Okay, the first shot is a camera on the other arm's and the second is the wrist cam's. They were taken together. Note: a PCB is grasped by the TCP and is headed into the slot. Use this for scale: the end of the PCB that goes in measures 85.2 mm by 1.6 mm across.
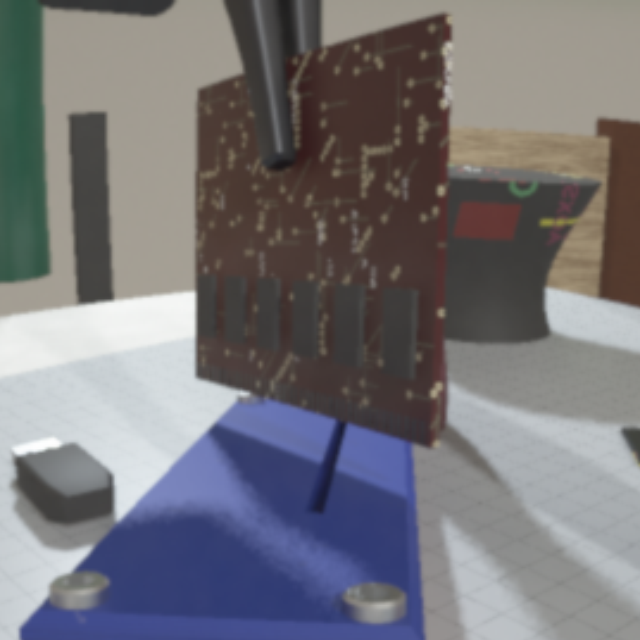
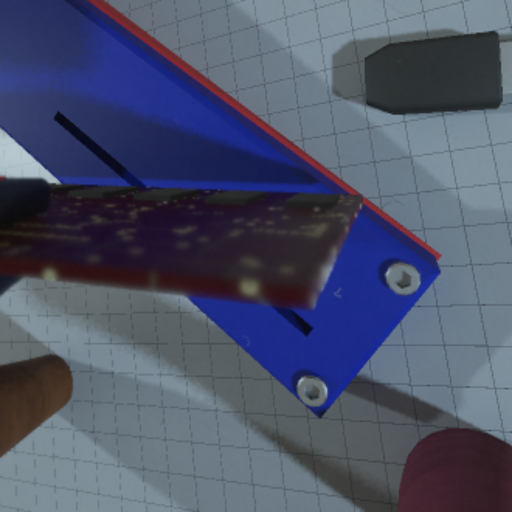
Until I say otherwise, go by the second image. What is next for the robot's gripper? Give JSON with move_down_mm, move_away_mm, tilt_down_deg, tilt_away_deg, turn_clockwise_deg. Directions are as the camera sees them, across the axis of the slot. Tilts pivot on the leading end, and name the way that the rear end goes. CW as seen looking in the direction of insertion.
{"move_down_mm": 4.9, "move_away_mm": 6.0, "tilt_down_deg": 0, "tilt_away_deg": 0, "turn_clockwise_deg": 36}
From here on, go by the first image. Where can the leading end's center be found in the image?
(292, 405)
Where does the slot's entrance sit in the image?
(333, 449)
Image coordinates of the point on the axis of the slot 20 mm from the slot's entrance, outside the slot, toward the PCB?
(335, 342)
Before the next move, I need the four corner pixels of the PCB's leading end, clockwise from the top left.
(199, 379), (205, 379), (430, 446), (421, 446)
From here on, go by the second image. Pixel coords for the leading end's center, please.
(172, 191)
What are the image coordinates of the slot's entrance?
(170, 212)
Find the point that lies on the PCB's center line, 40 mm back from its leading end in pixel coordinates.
(53, 216)
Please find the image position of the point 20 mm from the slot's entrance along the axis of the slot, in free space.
(127, 225)
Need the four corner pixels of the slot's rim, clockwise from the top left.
(60, 112), (310, 325), (303, 334), (55, 120)
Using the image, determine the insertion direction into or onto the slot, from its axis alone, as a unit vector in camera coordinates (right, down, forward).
[0.32, 0.02, 0.95]
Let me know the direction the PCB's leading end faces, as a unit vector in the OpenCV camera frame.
[0.31, 0.02, 0.95]
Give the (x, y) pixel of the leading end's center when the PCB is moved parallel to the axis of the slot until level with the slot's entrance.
(186, 188)
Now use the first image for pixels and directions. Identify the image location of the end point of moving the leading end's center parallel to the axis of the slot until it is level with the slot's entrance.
(292, 447)
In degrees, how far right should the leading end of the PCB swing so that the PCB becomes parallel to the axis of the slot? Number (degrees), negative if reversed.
0
